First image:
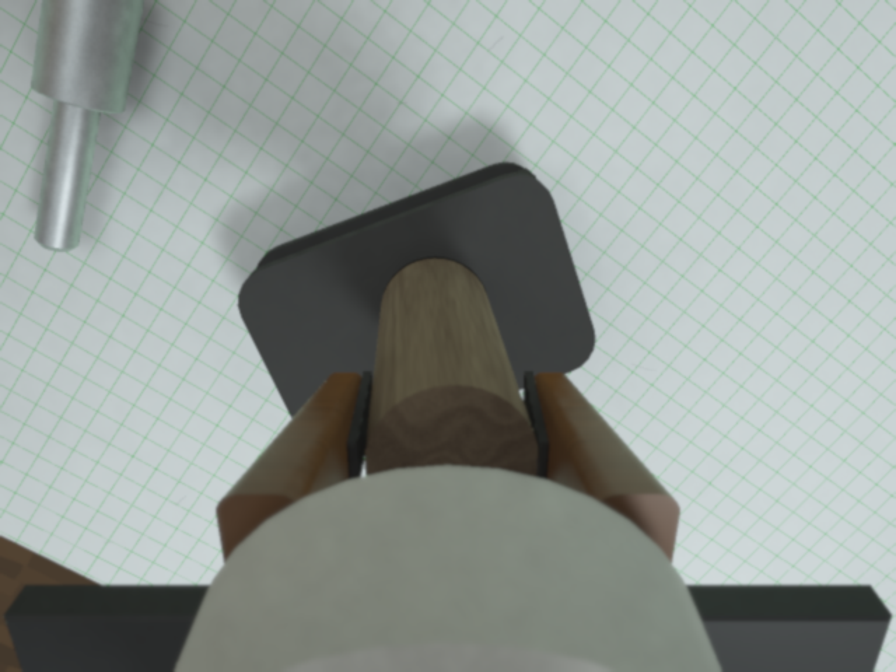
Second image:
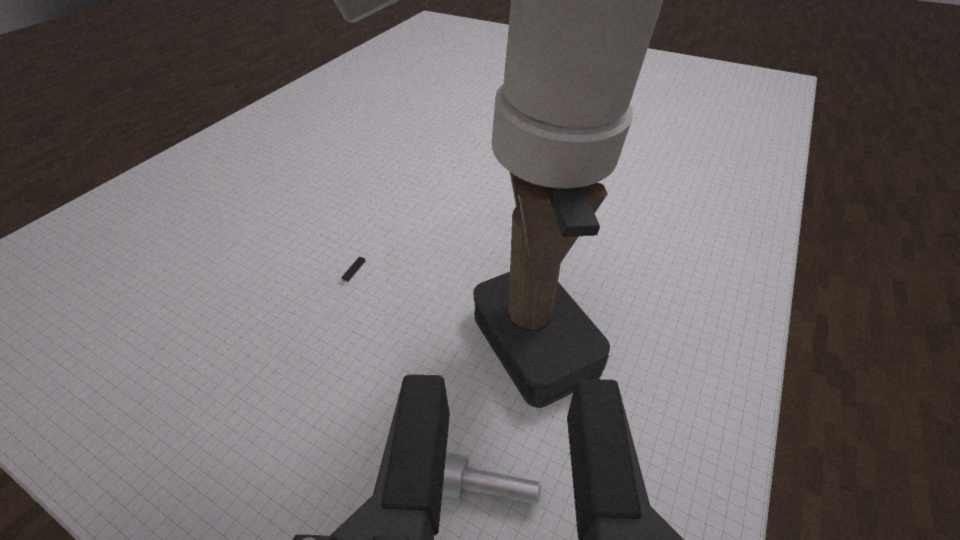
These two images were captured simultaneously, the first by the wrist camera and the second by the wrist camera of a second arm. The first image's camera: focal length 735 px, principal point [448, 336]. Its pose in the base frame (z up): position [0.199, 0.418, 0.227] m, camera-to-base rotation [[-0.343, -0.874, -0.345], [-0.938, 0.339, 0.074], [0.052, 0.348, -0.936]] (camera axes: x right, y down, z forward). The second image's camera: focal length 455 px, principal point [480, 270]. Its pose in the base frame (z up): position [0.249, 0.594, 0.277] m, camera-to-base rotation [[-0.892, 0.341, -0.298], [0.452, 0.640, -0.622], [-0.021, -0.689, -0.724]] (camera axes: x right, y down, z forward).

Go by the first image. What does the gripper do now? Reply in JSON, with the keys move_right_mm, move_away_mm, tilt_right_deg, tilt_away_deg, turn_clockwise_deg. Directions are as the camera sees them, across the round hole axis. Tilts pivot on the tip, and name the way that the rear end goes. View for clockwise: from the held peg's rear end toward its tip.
{"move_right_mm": 0.1, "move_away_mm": 0.0, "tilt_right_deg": 0, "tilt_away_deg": 0, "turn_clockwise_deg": 0}
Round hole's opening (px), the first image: [435, 308]
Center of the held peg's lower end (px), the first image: [435, 311]
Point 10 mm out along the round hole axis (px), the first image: [436, 320]
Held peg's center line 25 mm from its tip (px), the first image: [438, 342]
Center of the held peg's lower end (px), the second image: [530, 311]
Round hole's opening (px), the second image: [530, 313]
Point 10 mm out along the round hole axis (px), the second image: [531, 303]
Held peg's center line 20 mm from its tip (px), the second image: [532, 292]
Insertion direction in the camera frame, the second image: [0.02, 0.69, 0.72]
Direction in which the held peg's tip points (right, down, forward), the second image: [0.02, 0.69, 0.72]
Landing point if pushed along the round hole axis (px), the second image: [530, 313]
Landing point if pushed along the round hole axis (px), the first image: [434, 308]
